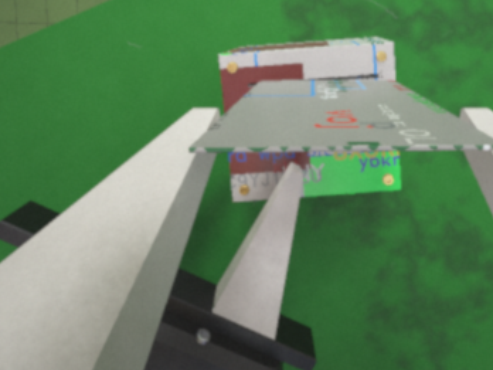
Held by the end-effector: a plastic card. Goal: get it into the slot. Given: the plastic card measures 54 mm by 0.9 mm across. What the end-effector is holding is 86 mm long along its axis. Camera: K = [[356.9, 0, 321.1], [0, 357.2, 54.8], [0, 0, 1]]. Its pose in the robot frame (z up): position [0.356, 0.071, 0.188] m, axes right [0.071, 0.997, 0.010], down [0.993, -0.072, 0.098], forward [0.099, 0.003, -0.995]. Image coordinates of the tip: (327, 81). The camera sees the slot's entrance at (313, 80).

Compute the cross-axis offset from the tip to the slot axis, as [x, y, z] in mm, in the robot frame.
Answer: [-0.3, -5.6, 0.0]

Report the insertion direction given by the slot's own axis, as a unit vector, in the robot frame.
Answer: [0.00, 0.00, -1.00]

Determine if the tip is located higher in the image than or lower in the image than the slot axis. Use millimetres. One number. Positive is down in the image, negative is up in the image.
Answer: -0.1

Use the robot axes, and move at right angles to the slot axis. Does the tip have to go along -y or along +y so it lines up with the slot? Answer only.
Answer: -y

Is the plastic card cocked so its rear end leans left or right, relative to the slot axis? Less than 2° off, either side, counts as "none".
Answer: none

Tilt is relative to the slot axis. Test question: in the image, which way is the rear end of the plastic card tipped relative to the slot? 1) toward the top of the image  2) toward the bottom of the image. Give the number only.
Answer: 1

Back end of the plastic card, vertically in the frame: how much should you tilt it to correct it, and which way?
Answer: 2.1°, down

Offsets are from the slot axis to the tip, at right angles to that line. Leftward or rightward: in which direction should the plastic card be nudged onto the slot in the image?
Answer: Leftward

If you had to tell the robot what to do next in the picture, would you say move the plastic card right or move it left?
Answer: I'd say move it left.

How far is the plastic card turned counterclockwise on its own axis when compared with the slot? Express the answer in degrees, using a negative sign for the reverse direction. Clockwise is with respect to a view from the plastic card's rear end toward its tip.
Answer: -4.1

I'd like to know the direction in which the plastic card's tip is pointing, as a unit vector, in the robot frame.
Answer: [0.03, -0.02, -1.00]
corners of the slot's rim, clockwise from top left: (249, 83), (376, 74), (377, 77), (249, 86)
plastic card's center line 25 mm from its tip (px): (330, 90)

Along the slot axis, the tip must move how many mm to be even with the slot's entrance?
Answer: Unclear when looking along the axis: probably 0 to 8 mm. A look from the side would settle it.
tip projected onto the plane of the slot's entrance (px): (326, 80)
